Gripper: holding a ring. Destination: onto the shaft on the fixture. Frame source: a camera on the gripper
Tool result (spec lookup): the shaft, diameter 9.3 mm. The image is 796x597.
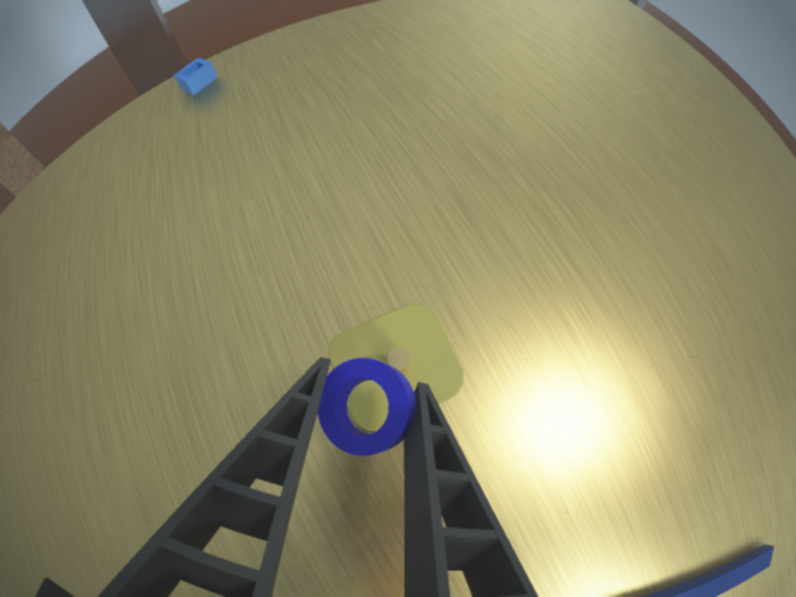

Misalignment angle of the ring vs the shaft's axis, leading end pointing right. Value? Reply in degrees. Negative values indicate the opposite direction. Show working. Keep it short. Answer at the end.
Leading end at x=371, y=407
10 mm back along its center line: x=360, y=406
If it were straight, that would be at x=368, y=405
The difference has a component of 8.2 px left
At about 3.11 px/mm, that's 8.2 / 3.11 = 2.6 mm
Its top leans asin(2.6 / 10) = 15° that way, so its leading end points right
Answer: 15
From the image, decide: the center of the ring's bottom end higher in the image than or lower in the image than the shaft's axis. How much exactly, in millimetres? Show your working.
Leading end at x=371, y=407, shaft at x=399, y=358
Gap along the axis ≈ 14.6 mm
Pushed straight on, it lands at x=375, y=408
Its miss has a component of 50.7 px down in the image
Scale that way ≈ 2.52 px/mm
Offset = 50.7 / 2.52 = 20.1 mm
Answer: 20.1 mm lower
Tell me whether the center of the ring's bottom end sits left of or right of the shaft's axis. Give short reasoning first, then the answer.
Leading end at x=371, y=407, shaft at x=399, y=358
Gap along the axis ≈ 14.6 mm
Pushed straight on, it lands at x=375, y=408
Its miss has a component of 23.9 px left
Scale that way ≈ 2.56 px/mm
Offset = 23.9 / 2.56 = 9.3 mm
Answer: Left
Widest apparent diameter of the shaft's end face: 23 px
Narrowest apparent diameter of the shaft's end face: 23 px
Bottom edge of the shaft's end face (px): x=399, y=369
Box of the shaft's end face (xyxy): [387, 346, 411, 369]
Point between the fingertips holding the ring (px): x=369, y=389
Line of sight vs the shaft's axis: 10°
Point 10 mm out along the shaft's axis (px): x=398, y=353
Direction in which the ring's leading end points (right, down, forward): [0.29, 0.30, 0.91]
